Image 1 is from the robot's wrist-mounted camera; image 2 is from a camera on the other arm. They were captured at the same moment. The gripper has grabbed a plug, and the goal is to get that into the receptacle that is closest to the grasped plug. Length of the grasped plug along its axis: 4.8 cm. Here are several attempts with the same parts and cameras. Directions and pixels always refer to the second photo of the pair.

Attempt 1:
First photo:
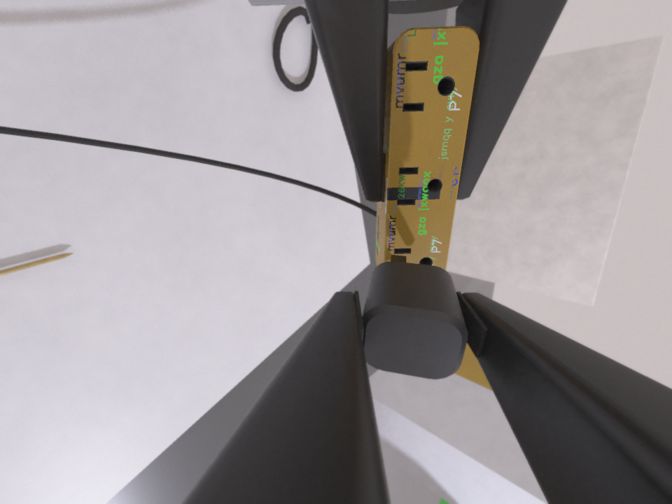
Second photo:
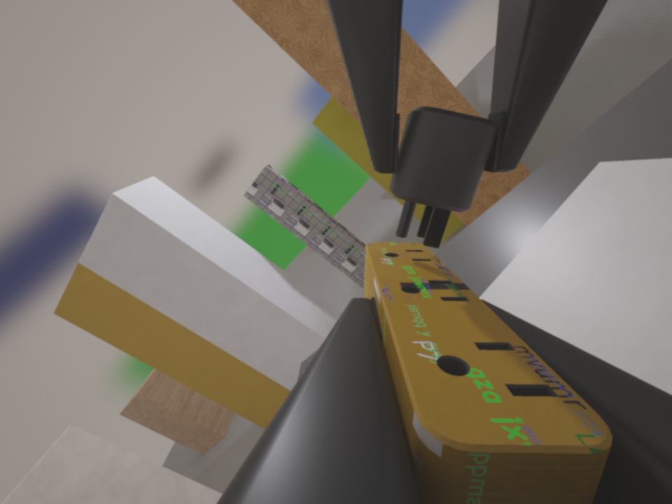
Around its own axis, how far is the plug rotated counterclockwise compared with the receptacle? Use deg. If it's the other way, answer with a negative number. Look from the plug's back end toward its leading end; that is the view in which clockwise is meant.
-3
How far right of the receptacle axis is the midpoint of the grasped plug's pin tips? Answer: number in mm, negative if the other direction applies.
3.1
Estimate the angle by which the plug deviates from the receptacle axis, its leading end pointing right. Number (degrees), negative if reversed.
-12
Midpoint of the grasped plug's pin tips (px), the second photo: (414, 239)

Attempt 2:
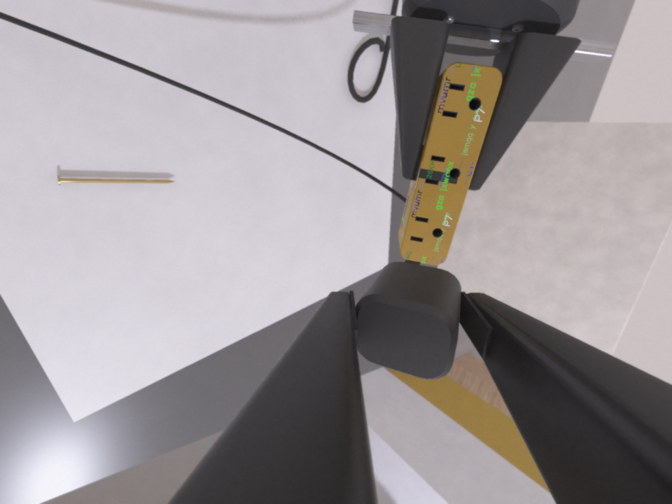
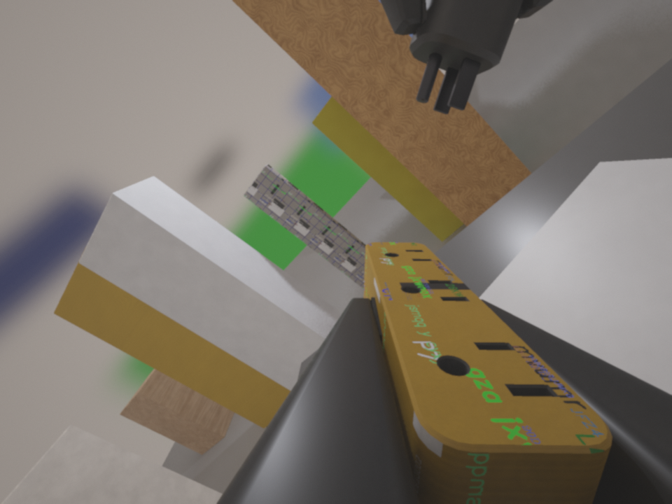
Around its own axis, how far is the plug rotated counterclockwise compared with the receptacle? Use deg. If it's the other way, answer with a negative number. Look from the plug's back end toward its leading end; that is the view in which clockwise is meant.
7
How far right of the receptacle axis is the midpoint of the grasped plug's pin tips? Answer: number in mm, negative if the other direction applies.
6.8
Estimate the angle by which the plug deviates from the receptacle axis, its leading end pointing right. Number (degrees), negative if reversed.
-14
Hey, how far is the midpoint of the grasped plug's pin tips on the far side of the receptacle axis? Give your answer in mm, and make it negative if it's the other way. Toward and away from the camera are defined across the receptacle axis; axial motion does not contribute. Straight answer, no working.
5.9
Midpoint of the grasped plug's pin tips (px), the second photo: (435, 106)

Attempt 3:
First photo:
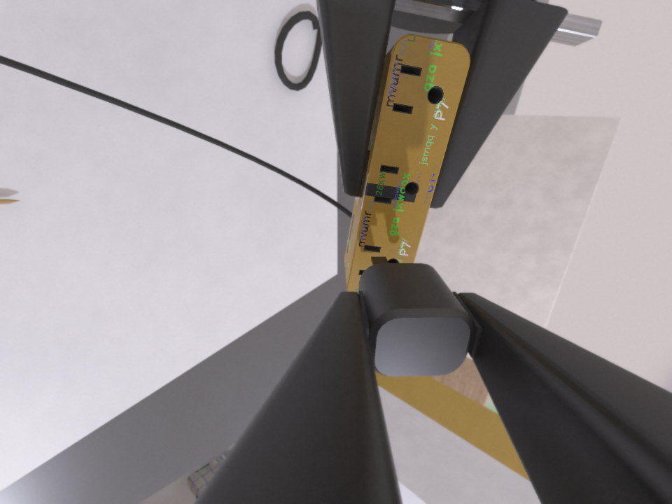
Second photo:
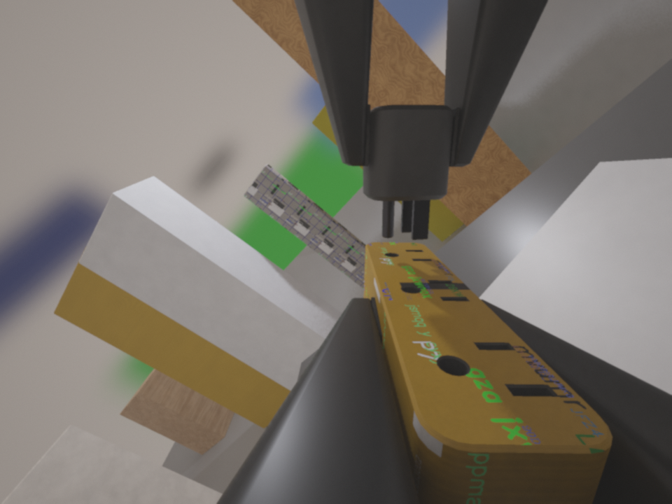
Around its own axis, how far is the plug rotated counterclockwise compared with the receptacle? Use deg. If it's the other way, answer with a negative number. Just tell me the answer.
8
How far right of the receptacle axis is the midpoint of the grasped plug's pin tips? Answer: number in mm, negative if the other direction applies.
-2.3
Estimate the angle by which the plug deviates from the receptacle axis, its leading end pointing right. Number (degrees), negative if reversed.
2
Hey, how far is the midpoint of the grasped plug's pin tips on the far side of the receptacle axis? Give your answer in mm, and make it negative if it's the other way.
-0.9
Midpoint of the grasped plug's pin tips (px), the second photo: (401, 236)

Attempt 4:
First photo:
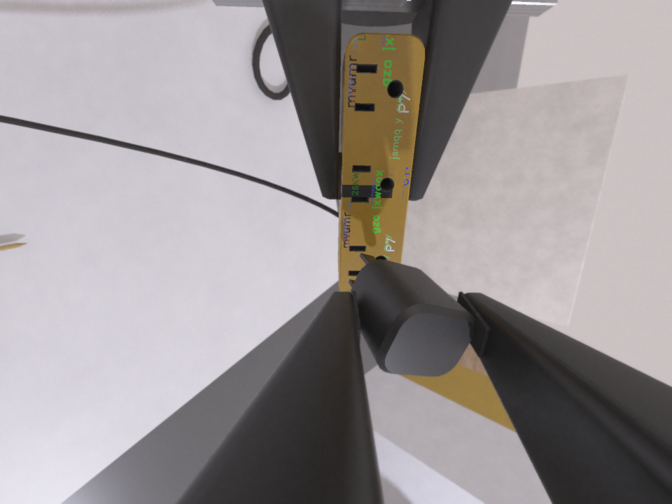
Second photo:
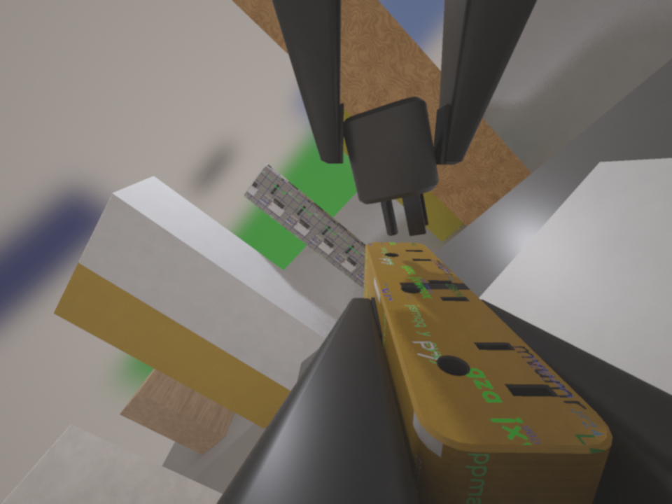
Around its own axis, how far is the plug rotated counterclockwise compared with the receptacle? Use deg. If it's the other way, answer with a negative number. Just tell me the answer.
-20
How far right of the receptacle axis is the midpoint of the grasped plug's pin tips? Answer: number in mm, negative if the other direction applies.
-0.2
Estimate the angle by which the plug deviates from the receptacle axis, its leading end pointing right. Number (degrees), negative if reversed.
15
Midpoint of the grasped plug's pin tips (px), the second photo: (407, 232)

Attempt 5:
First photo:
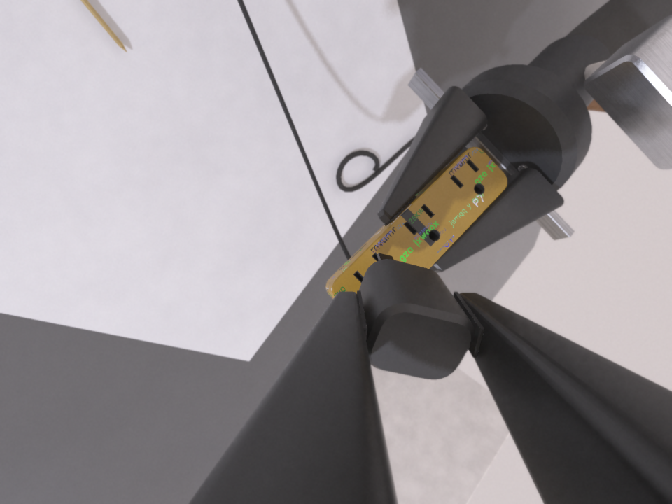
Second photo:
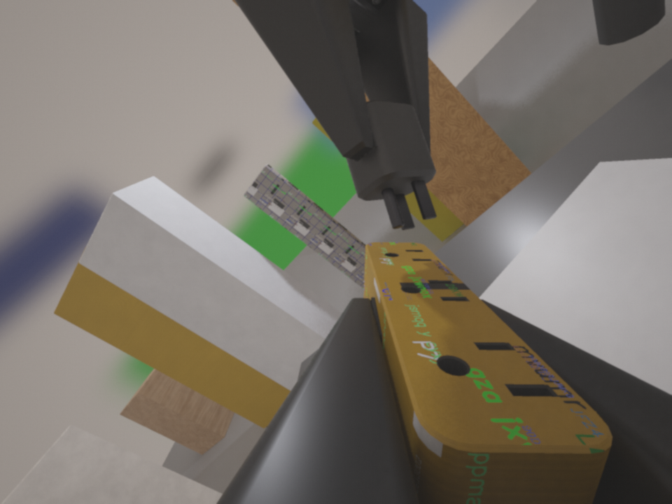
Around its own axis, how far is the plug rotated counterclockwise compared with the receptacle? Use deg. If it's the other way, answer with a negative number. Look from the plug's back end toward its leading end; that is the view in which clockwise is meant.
32
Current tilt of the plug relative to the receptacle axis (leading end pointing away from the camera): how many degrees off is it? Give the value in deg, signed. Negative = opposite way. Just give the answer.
-21
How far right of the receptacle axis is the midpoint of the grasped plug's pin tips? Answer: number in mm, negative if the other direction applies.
0.8
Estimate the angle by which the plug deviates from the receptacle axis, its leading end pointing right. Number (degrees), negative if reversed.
21
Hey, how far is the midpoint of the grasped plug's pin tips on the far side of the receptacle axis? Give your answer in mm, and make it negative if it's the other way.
-3.4
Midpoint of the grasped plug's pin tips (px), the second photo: (409, 225)
